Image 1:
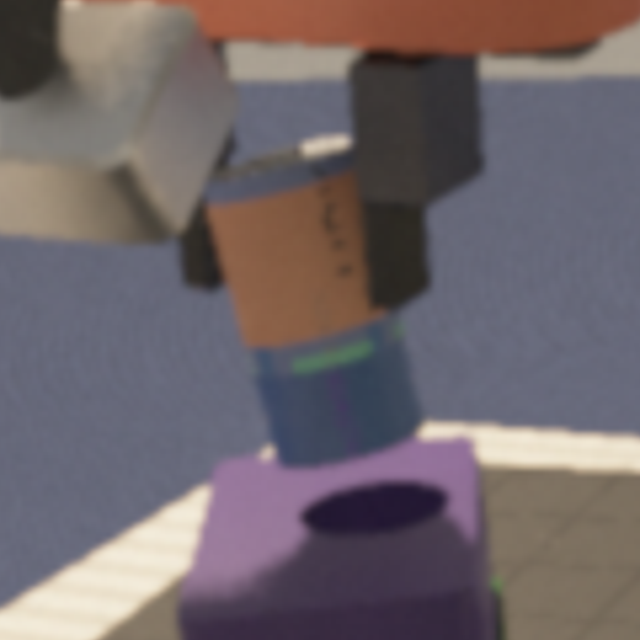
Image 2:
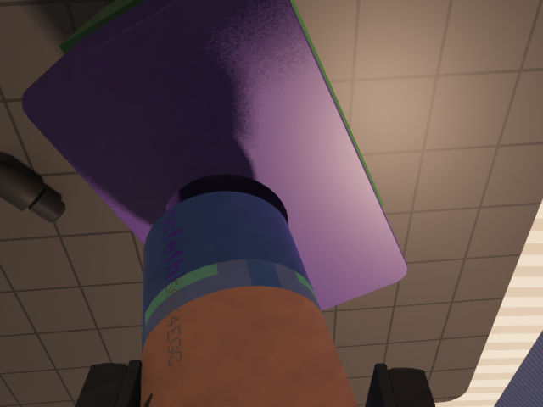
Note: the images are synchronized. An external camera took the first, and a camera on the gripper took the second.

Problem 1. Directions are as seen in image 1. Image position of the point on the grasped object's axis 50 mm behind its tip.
(291, 212)

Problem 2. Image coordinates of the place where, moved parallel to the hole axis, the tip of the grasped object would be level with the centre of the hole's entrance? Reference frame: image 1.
(362, 519)

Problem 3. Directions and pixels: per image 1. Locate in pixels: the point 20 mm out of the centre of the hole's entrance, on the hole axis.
(362, 420)

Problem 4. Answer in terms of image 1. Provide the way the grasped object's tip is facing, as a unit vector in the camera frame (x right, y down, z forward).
[0.24, 0.91, 0.34]

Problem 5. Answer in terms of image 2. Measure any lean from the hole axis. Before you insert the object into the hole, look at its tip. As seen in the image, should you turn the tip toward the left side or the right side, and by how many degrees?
The right side, 9 degrees

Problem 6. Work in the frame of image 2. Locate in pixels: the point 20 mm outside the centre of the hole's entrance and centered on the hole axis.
(224, 282)

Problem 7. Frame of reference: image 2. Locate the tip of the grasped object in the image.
(219, 250)

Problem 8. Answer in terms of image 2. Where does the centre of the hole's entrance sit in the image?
(226, 227)

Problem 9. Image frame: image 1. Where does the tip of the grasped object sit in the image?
(351, 445)

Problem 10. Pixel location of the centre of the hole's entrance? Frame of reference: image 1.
(374, 507)

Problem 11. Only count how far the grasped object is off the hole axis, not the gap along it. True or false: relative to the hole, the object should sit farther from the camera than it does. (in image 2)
True

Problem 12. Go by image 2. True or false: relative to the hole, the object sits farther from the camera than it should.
False

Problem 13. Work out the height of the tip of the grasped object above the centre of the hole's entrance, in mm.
17 mm

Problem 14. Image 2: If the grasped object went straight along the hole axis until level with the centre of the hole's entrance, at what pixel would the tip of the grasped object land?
(221, 206)

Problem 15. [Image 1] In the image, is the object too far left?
Yes

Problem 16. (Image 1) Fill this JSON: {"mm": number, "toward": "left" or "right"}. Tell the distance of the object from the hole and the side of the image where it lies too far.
{"mm": 3, "toward": "left"}
